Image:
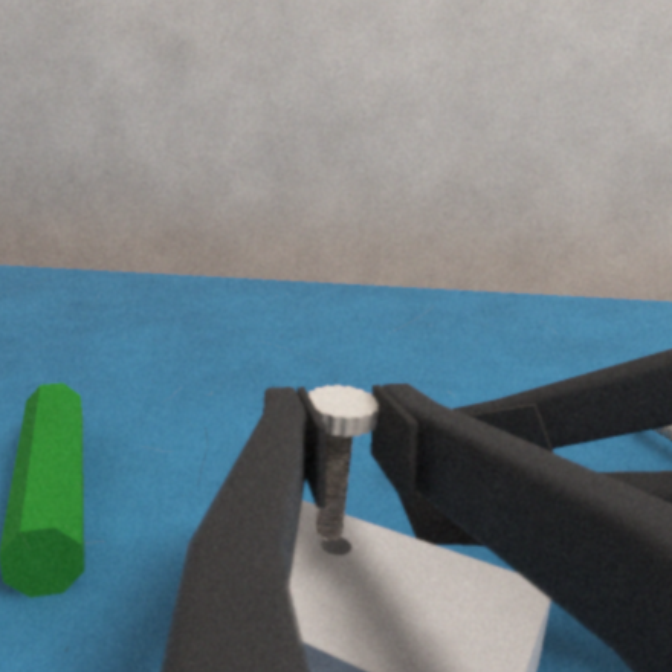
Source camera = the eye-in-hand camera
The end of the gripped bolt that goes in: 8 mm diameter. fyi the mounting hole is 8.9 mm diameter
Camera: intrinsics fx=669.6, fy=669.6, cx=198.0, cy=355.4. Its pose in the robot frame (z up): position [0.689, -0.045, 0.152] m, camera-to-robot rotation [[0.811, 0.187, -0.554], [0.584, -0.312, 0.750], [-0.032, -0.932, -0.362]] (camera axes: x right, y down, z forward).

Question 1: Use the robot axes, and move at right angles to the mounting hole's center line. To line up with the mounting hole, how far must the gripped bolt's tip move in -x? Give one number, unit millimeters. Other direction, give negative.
-2.1
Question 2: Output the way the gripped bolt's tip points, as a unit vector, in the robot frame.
[-0.05, 0.00, -1.00]
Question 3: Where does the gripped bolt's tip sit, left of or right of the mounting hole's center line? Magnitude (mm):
Left, 2.3 mm
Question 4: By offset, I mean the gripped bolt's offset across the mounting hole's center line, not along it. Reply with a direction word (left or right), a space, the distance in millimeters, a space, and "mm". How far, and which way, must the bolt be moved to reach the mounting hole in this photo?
right 2.3 mm
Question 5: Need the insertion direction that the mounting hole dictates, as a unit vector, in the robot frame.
[0.00, 0.00, -1.00]
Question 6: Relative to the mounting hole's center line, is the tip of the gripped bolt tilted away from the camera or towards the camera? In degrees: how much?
Away, 1°
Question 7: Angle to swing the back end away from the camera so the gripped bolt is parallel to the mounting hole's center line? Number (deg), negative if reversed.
1
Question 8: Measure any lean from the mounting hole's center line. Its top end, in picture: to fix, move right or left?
left
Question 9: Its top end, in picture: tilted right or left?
right
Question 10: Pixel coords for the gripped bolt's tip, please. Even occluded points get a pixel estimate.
[328, 532]
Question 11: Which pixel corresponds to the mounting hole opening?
[336, 545]
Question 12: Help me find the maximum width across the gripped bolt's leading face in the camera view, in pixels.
27 px
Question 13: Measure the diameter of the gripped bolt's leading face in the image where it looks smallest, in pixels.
16 px
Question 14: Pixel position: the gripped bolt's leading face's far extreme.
[329, 524]
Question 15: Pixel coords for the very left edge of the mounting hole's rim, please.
[320, 543]
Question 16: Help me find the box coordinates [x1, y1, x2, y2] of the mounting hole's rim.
[320, 536, 351, 555]
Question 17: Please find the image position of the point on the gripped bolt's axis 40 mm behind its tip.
[341, 410]
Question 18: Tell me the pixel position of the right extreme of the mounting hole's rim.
[351, 547]
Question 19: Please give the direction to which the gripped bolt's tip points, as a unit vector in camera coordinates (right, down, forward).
[-0.01, 0.92, 0.39]
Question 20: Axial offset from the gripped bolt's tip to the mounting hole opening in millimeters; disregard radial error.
4.4 mm
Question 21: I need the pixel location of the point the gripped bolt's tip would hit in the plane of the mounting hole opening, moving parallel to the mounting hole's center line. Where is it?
[328, 544]
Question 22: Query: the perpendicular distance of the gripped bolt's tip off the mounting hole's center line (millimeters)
2.3 mm
